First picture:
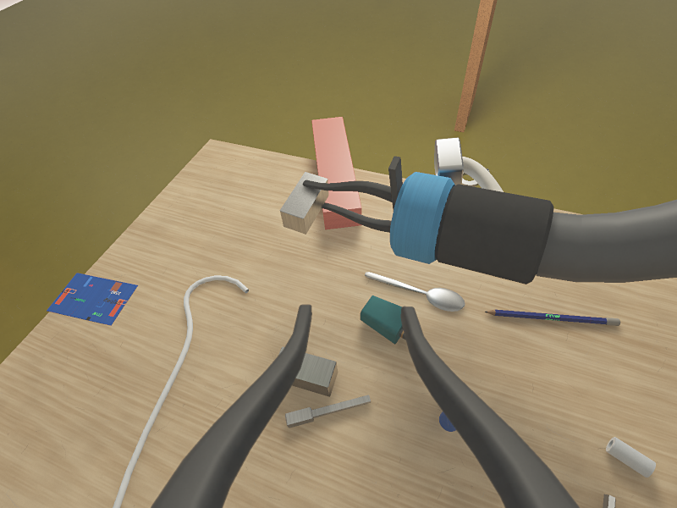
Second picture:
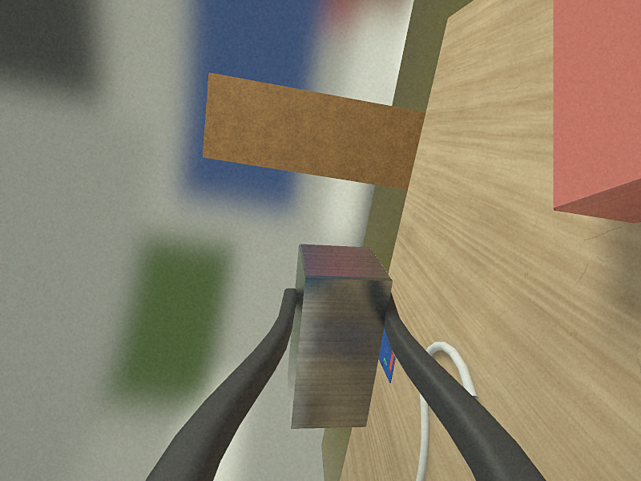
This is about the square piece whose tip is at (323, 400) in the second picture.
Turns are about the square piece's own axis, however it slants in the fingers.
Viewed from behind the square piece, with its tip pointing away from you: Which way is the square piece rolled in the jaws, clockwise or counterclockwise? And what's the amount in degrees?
Counterclockwise, 8.3°
